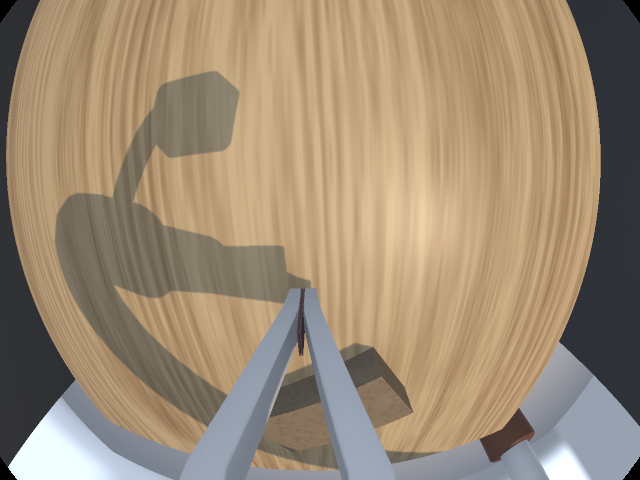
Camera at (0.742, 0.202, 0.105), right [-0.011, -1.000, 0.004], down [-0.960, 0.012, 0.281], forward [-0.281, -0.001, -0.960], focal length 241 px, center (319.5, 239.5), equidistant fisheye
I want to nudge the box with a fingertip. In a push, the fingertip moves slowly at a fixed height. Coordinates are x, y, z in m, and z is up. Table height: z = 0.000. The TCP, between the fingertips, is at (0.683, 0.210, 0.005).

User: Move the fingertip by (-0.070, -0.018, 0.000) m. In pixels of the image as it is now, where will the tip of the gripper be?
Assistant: (337, 391)

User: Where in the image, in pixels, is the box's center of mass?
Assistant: (327, 410)

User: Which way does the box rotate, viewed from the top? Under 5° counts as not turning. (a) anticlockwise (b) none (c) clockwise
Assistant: c
